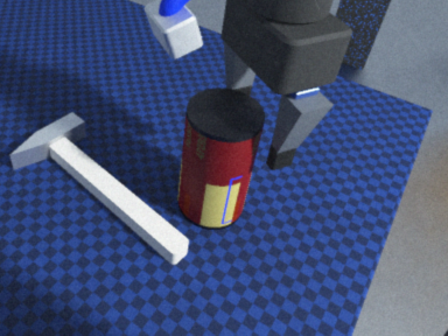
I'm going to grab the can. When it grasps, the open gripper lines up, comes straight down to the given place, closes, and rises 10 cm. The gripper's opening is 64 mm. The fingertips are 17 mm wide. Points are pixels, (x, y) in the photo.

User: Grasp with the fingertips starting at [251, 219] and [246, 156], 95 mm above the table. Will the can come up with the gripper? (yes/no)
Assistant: no
